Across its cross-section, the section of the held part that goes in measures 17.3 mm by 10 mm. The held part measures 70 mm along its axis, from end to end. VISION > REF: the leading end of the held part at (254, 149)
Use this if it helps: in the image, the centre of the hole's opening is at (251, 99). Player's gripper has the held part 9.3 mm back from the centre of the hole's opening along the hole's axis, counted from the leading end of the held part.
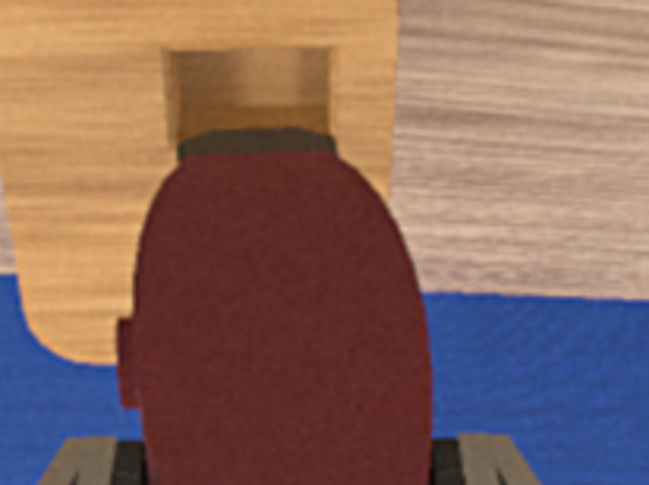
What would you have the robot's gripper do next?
Swing the held part's back end 4 degrees left and 3 degrees toward the camera, pivoting on its tip. Move the held part 1.6 mm toward the camera. Then guide it straight in.
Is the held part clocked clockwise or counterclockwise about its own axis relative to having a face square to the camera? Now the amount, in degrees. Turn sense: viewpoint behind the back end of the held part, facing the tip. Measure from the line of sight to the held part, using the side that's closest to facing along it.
clockwise, 4 degrees
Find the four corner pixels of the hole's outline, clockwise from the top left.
(168, 53), (332, 51), (331, 144), (174, 145)
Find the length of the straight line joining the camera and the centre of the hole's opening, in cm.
15.7 cm
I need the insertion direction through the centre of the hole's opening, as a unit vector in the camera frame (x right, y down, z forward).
[-0.01, -0.64, 0.77]
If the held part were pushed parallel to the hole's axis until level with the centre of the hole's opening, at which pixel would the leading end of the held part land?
(255, 112)
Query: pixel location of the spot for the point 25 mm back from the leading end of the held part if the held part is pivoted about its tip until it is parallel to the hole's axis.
(250, 269)
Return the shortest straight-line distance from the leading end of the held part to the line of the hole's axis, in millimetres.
1.7 mm
